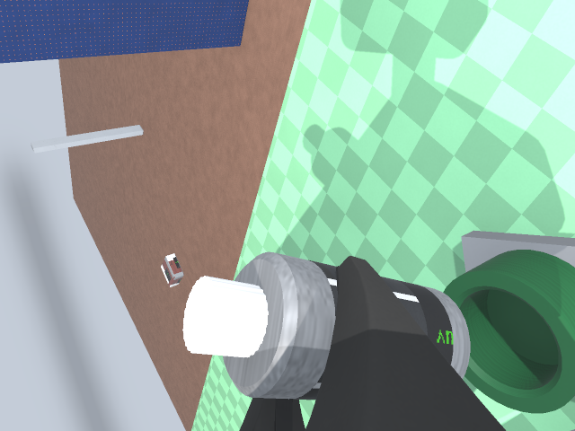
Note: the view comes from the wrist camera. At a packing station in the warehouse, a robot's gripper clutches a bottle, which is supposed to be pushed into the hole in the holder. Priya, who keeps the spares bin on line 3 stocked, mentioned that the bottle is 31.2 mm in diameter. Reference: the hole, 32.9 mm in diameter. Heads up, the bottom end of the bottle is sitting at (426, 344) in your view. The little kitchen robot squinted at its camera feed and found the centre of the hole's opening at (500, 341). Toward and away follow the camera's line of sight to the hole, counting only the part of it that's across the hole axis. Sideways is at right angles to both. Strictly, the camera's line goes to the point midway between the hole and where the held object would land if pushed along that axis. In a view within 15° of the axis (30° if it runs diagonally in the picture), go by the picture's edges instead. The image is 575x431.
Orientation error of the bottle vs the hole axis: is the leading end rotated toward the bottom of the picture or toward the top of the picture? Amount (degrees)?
down, 23.4°
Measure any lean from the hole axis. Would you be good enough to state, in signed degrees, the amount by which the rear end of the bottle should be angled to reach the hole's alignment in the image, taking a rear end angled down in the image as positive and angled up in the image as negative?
+23.4°
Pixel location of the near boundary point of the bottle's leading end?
(463, 323)
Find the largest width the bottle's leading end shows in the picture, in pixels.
100 px
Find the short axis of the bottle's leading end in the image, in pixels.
77 px
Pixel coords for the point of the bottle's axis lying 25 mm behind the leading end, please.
(359, 335)
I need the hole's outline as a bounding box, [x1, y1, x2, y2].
[454, 291, 555, 392]
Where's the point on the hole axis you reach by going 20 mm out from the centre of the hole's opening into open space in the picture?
(461, 369)
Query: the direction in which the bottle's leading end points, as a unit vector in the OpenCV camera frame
[0.83, 0.23, 0.51]
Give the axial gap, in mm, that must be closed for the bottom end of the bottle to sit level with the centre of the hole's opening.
29 mm
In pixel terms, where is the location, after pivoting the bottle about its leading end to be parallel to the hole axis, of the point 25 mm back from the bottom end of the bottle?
(362, 384)
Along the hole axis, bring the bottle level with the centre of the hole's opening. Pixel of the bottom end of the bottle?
(485, 306)
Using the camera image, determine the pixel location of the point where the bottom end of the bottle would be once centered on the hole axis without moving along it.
(442, 383)
